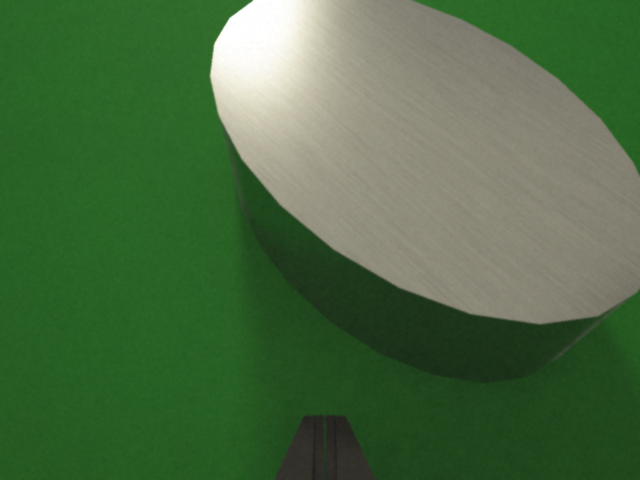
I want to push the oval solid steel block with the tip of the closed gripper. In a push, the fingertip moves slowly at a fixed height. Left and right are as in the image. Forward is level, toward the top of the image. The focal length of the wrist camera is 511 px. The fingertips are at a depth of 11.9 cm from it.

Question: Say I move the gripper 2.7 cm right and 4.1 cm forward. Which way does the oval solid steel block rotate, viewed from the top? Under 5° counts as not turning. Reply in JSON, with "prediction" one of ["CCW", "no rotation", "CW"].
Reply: {"prediction": "CCW"}

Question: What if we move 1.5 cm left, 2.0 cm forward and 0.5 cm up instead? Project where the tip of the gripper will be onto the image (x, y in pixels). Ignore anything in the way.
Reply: (261, 332)
